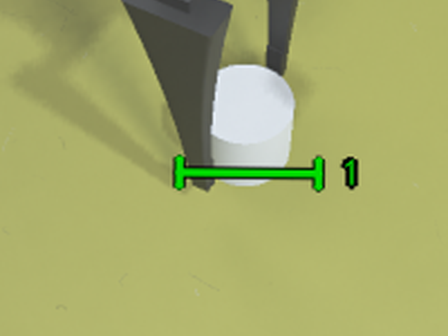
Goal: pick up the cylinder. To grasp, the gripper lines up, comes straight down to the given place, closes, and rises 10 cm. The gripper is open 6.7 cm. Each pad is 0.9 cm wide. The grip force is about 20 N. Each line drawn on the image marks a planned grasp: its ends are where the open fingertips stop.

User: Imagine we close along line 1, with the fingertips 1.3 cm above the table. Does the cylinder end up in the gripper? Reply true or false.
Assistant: false
